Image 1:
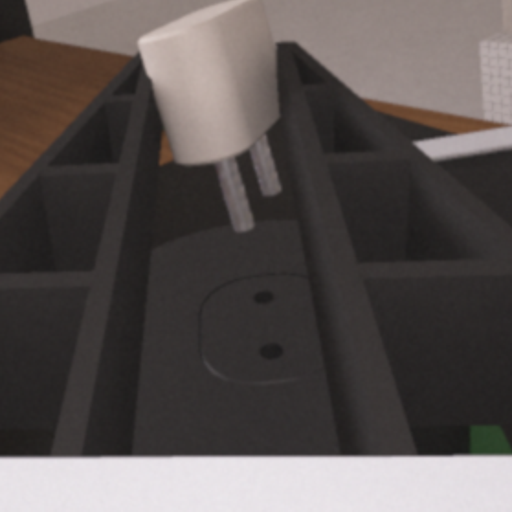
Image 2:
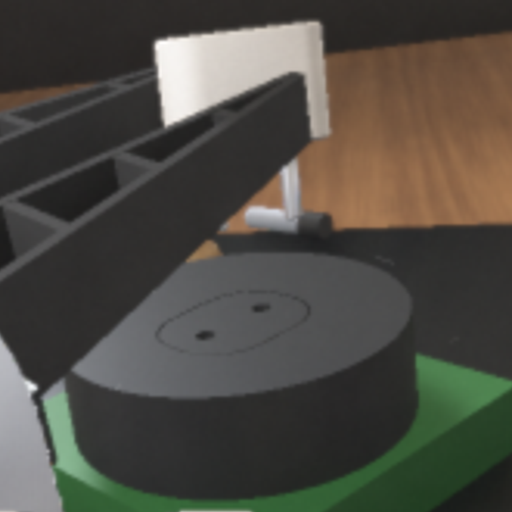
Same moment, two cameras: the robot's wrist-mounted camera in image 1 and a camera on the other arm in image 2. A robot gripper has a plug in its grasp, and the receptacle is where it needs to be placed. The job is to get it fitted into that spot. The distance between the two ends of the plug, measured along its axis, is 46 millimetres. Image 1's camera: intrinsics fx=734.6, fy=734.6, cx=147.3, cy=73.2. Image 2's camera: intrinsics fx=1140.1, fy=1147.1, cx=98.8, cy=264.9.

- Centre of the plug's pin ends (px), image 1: (259, 210)
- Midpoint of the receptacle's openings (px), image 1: (267, 322)
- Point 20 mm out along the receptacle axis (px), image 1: (253, 242)
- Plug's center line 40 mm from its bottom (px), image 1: (208, 39)
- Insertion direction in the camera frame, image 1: [0.19, 0.94, 0.28]
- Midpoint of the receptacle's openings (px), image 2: (233, 321)
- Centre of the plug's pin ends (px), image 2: (257, 224)
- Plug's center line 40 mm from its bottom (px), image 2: (240, 55)
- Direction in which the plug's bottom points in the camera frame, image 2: [0.12, 0.98, 0.16]
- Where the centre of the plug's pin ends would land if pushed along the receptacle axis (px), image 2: (267, 309)
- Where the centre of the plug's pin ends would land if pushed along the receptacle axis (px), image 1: (273, 296)
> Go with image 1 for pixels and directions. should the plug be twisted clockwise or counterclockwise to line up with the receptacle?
counterclockwise
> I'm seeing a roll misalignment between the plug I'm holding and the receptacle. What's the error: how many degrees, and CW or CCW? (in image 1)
22.2° CW
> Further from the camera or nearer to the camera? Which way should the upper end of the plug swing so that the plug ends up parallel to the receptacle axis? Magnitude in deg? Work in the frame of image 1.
Nearer, 7.9°
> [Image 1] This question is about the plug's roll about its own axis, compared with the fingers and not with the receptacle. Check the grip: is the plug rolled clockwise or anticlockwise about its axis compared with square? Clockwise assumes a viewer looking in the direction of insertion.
Clockwise
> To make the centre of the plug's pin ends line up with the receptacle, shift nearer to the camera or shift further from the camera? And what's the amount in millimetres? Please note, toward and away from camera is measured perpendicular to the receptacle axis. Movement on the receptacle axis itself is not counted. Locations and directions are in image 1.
Nearer, 9 mm
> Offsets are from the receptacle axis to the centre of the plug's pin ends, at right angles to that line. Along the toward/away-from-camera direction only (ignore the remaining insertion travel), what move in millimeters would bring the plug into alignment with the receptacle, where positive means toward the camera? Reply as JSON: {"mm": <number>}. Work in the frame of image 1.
{"mm": 9}
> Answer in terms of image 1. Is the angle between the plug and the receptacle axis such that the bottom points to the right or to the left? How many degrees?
Right, 6.7°
